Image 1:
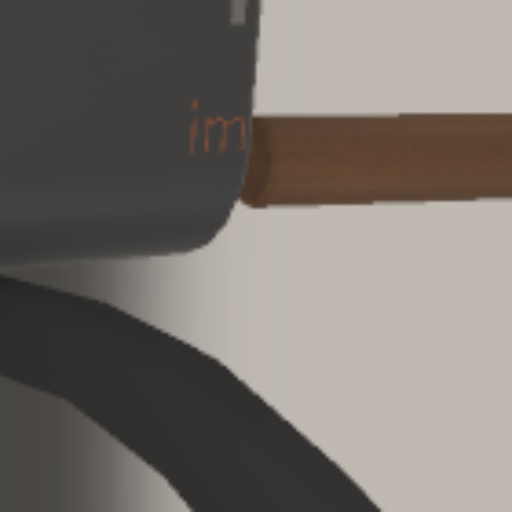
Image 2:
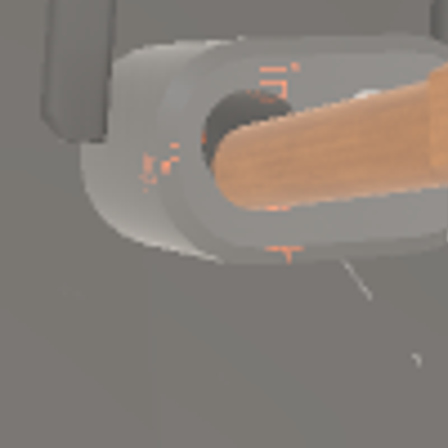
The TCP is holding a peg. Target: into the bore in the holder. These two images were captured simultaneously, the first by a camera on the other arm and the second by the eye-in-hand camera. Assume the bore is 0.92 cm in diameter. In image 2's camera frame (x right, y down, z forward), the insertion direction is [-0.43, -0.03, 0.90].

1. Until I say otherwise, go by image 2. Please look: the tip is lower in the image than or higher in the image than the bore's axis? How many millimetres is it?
Lower, 2.2 mm
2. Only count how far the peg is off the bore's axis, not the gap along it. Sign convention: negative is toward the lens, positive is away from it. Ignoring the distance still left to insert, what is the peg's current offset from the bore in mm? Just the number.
-2.2
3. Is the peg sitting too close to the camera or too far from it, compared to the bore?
Too close
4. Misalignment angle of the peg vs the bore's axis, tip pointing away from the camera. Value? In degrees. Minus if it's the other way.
1
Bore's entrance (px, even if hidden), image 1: (187, 138)
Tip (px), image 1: (247, 161)
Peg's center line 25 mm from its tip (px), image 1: (499, 156)
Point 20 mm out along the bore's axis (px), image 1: (389, 128)
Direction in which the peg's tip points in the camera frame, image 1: [-0.90, -0.01, -0.44]
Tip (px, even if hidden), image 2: (253, 167)
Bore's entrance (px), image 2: (252, 141)
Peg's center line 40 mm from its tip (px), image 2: (430, 134)
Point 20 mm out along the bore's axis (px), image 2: (331, 146)
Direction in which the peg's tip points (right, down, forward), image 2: [-0.42, 0.06, 0.91]
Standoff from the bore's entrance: 7.4 mm
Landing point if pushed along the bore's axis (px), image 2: (226, 165)
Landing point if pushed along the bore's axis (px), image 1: (169, 166)
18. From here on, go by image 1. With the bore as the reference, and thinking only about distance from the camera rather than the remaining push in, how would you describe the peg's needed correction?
Closer to the camera
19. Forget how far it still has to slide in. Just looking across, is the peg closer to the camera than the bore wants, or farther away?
farther away
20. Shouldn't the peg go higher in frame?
Yes
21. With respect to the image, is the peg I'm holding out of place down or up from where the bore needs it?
down
